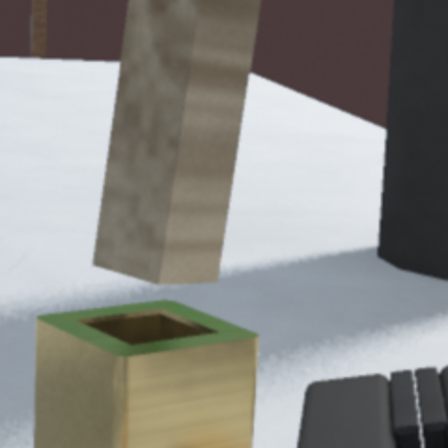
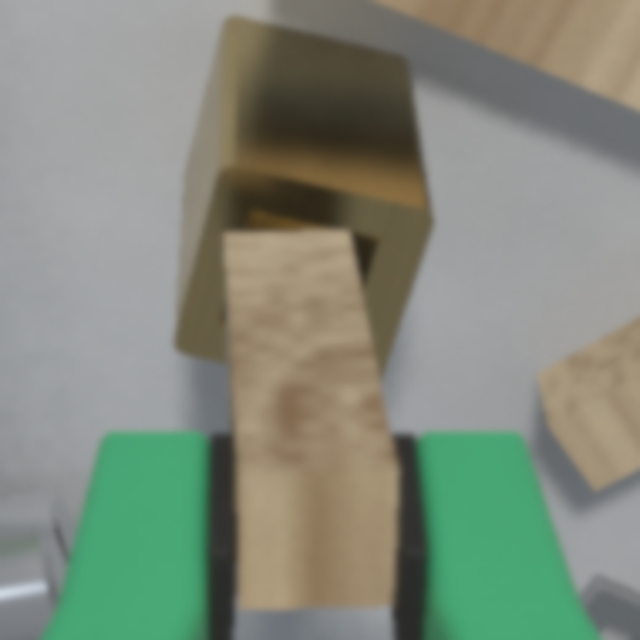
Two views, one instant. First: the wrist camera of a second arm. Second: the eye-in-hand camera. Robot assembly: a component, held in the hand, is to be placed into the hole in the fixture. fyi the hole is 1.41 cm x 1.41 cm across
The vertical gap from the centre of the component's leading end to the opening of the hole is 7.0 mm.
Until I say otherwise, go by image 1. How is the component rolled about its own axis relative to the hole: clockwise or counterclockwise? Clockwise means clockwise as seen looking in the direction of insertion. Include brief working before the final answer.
Across its tip, its midline runs from (122, 264) to (188, 283)
Matched to the hole, that would run from (131, 264) to (180, 283)
So it's rolled about 14° counterclockwise
Answer: counterclockwise
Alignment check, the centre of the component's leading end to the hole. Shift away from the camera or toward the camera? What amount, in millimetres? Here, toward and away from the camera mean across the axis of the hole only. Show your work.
Image 1: tip at (155, 274), hole at (147, 326)
Image 2: tip at (286, 289), hole at (301, 284)
Let g be the gap along the axis, d the offset away from image 1's camera, and s the offset to the right in image 1
s ≈ 0.9 mm
In image 1 it looks 7.7 mm out along the axis: 0.97 g + 0.26 d = 7.7
In image 2 it looks 0.5 mm out along the axis: 0.49 g - 0.67 d - 0.55 s = 0.5
Solving: g = 7.0 mm, d = 3.6 mm
Answer: toward, 3.6 mm
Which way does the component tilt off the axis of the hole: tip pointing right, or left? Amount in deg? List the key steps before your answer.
Tip at (155, 274)
30 mm back along its center line: (185, 71)
If it were straight, that would be at (163, 69)
The difference has a component of 22.2 px right
At about 7.03 px/mm, that's 22.2 / 7.03 = 3.2 mm
Its back end leans asin(3.2 / 30) = 6° that way, so its tip points left
Answer: left, 6 degrees
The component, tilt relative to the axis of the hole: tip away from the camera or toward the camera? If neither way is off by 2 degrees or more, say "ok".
toward
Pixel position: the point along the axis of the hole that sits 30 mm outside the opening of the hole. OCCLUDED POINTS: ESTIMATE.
(154, 121)
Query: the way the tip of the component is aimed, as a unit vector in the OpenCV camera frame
[-0.17, 0.97, 0.16]
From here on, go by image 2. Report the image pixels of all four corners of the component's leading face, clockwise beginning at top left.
(224, 232), (349, 230), (346, 344), (225, 346)
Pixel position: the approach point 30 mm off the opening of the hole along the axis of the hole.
(307, 435)
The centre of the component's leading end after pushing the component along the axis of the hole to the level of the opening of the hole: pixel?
(285, 257)
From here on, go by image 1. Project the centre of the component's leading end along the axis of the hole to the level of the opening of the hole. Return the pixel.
(153, 320)
